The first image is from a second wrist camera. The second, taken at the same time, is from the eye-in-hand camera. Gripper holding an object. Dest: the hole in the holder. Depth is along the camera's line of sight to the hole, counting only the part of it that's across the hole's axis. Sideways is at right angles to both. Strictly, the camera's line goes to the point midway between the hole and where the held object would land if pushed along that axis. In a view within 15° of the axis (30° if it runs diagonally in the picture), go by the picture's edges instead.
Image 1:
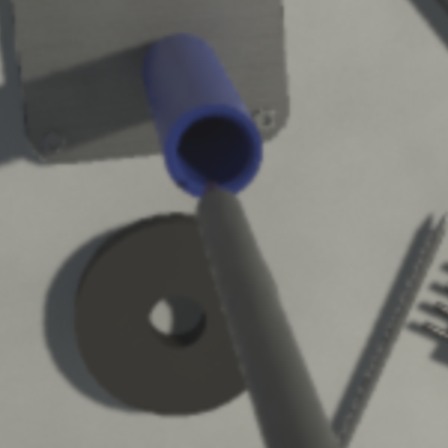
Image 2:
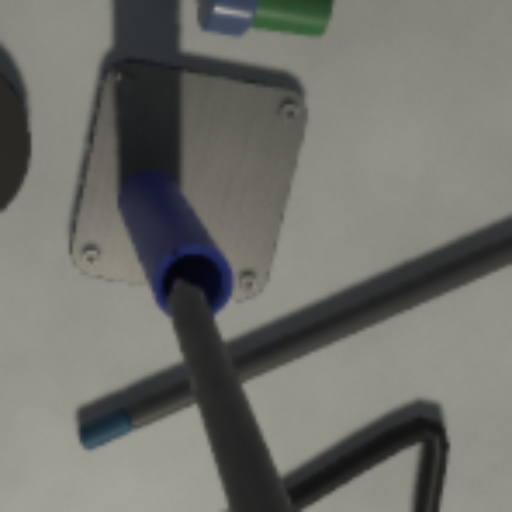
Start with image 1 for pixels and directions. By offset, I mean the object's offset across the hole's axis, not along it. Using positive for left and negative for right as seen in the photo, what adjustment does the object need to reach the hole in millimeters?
-2.4 mm

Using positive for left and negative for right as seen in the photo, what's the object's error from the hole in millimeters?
+2.4 mm

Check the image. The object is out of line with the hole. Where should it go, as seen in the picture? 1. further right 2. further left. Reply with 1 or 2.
1

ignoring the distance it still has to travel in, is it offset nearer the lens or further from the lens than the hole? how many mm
further from the lens, 3.3 mm

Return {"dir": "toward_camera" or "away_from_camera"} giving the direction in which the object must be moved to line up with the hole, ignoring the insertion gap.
{"dir": "toward_camera"}

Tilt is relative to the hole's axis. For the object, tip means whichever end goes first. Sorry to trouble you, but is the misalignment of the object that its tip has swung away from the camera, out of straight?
No

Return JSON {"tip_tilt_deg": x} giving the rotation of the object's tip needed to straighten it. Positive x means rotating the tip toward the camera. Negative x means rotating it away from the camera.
{"tip_tilt_deg": -2}
